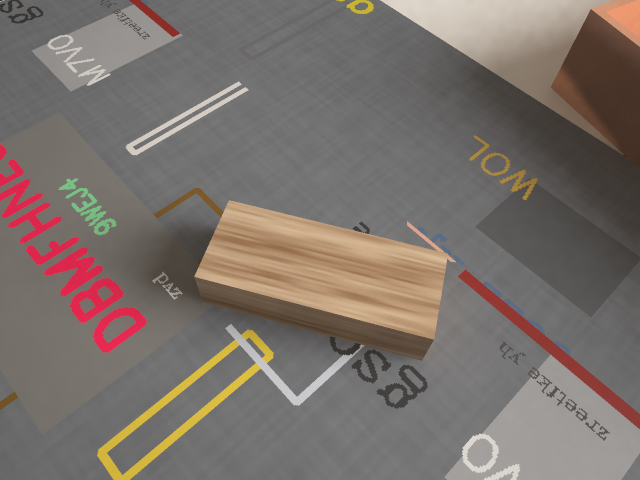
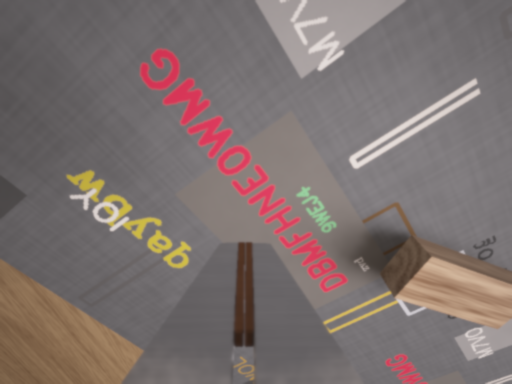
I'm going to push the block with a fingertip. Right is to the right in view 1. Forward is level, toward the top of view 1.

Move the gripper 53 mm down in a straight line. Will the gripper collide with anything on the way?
Yes
